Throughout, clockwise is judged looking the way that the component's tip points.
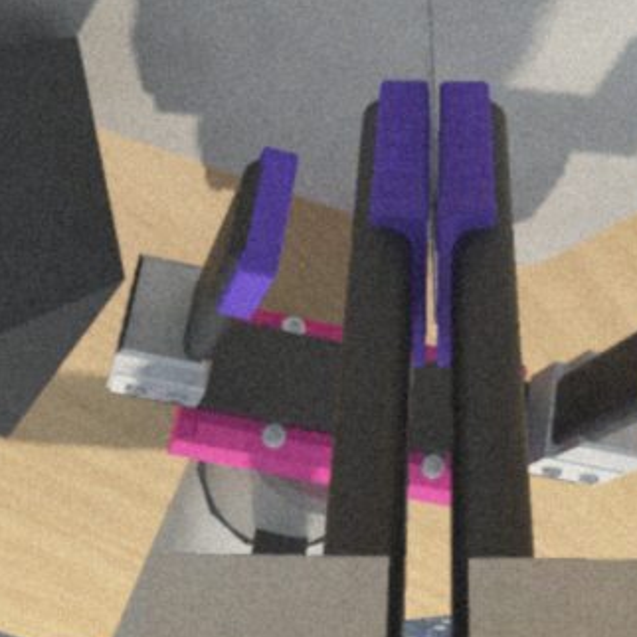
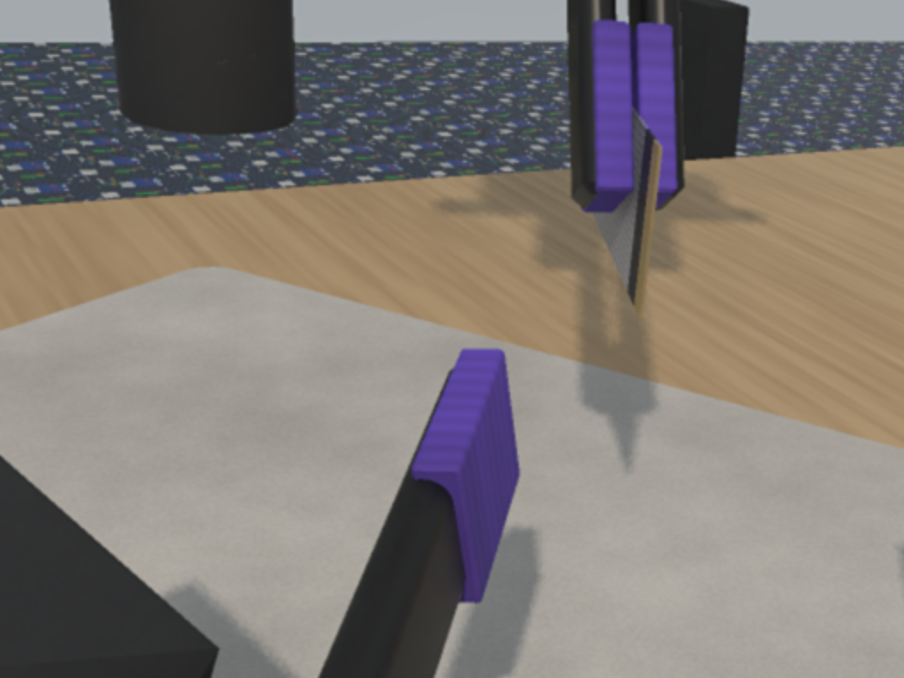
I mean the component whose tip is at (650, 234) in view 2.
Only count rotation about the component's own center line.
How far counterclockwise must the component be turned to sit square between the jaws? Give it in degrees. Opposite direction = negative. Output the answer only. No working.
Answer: -3

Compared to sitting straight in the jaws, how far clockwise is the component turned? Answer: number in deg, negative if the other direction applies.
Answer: -3

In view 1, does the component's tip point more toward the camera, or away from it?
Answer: Away
